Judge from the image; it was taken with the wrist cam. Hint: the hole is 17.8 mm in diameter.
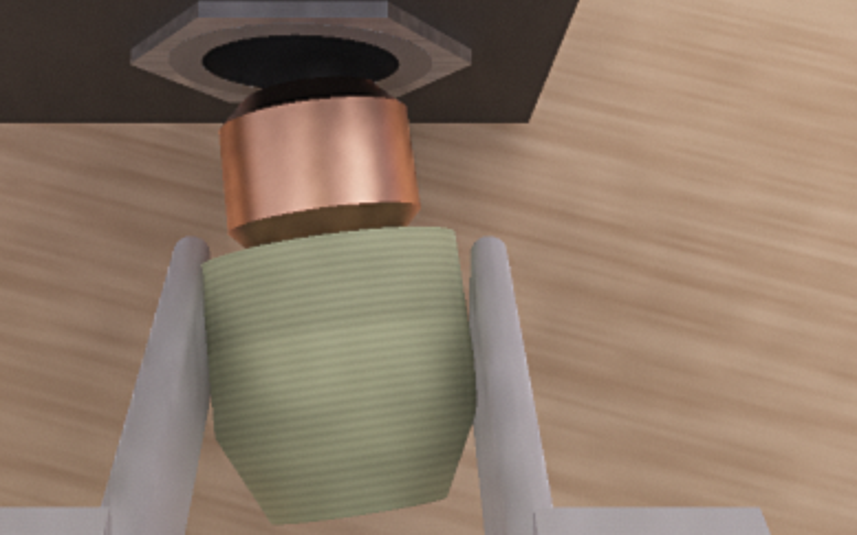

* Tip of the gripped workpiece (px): (309,93)
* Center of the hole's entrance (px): (300,64)
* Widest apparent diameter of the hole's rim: 197 px
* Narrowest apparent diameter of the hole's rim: 56 px
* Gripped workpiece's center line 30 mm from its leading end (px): (352,449)
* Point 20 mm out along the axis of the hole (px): (295,294)
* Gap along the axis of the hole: 2.2 mm
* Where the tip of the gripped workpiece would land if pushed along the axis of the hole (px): (310,70)
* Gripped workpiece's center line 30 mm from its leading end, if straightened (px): (302,452)
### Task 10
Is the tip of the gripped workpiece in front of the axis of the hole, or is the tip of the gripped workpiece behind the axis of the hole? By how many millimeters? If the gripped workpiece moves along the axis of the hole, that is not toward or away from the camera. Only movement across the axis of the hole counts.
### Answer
Behind, 2.1 mm
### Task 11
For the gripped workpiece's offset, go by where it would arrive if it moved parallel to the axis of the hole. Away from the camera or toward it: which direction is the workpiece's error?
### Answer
Away from the camera.
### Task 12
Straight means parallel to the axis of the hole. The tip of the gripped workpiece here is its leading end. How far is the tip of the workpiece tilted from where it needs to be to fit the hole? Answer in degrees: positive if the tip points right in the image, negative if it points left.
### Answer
-8°
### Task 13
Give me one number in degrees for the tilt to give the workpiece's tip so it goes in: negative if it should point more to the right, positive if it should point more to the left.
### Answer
-8°
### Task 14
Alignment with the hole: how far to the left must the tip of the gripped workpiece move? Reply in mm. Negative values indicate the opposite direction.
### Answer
0.8
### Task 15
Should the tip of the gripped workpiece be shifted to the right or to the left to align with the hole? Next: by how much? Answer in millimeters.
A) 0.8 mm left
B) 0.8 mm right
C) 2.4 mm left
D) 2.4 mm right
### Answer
A
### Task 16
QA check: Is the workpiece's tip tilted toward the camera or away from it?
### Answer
The tip is tilted 2° toward the camera.
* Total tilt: 8°
